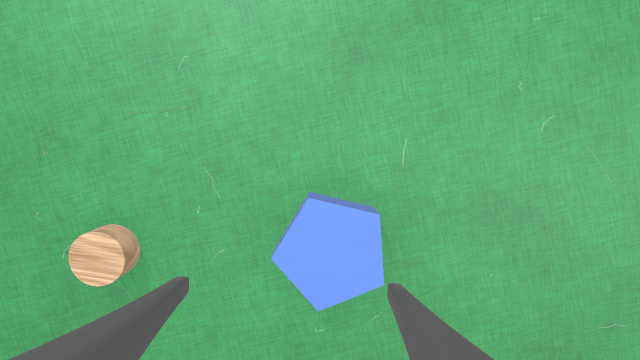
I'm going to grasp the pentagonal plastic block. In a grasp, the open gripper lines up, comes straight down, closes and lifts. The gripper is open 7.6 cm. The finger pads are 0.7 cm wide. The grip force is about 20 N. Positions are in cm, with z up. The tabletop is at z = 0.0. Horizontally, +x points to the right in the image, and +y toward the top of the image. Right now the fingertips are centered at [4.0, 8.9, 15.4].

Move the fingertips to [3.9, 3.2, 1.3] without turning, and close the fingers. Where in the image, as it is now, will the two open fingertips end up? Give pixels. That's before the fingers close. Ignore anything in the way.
[251, 291] and [353, 294]

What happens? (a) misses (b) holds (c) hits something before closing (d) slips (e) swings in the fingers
d

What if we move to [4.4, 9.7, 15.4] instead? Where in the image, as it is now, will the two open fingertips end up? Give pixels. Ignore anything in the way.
[198, 265] and [397, 272]

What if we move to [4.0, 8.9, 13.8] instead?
[200, 271] and [381, 276]

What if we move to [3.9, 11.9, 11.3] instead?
[213, 193] and [373, 199]

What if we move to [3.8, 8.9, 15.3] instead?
[184, 284] and [382, 290]
